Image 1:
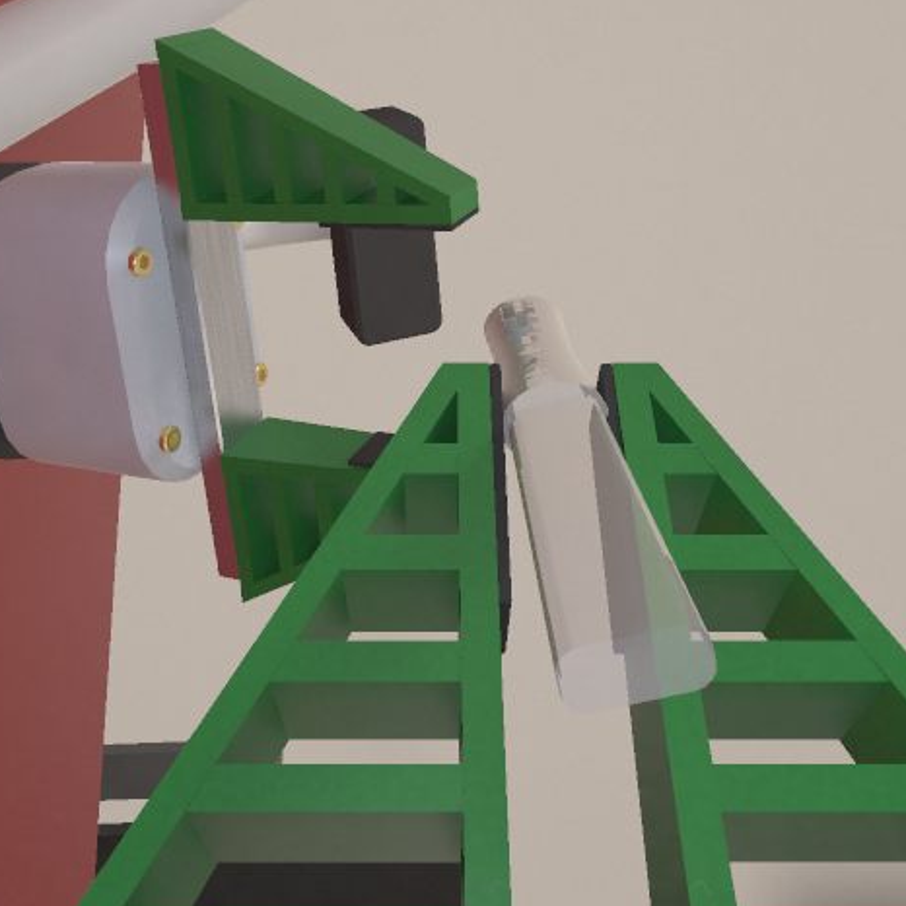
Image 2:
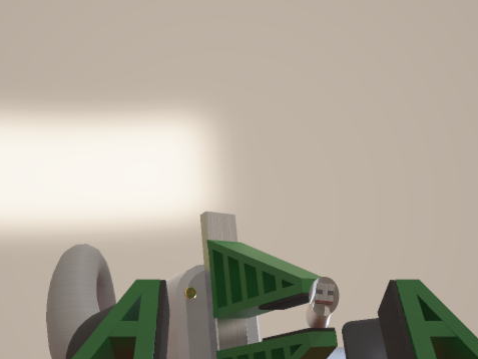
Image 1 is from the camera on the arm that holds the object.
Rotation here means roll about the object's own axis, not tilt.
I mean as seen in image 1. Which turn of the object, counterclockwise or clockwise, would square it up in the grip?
clockwise

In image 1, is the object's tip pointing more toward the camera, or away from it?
away

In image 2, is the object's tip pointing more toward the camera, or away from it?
toward

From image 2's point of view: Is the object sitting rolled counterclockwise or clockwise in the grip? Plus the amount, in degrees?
13 degrees clockwise

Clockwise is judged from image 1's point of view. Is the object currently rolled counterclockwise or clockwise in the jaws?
counterclockwise
